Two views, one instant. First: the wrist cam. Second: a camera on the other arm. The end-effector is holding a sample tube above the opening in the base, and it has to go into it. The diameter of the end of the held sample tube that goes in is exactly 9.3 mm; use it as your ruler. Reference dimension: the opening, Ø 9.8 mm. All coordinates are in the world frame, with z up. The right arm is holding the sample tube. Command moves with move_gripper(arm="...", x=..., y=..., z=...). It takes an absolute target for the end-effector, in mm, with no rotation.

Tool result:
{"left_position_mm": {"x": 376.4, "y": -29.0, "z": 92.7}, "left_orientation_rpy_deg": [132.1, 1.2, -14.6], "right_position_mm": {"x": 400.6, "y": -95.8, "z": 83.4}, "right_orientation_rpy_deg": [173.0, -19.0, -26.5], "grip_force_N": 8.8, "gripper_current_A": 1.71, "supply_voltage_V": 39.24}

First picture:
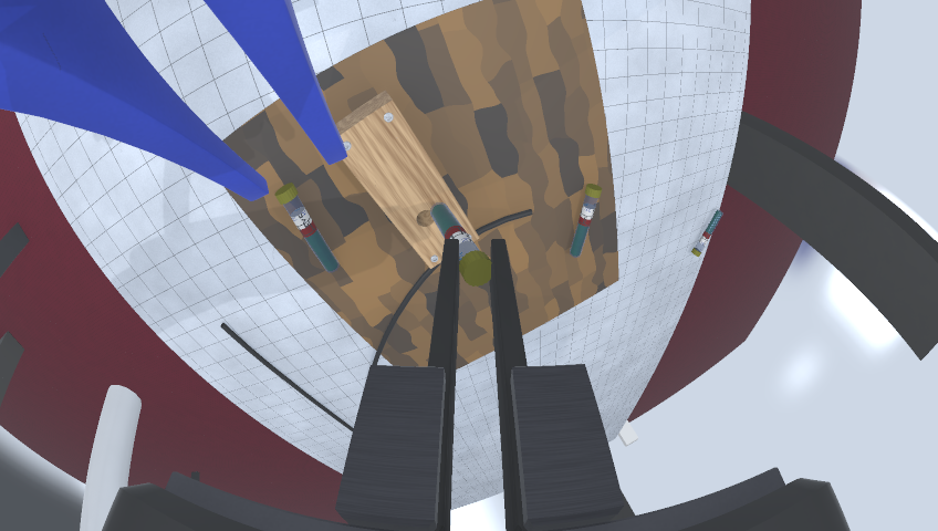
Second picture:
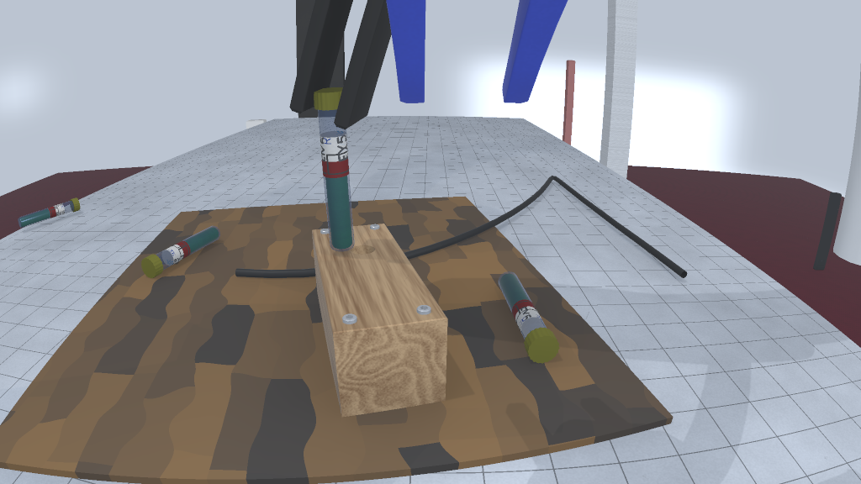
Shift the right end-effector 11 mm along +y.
move_gripper(arm="right", x=400.6, y=-84.8, z=83.4)

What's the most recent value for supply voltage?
39.24 V
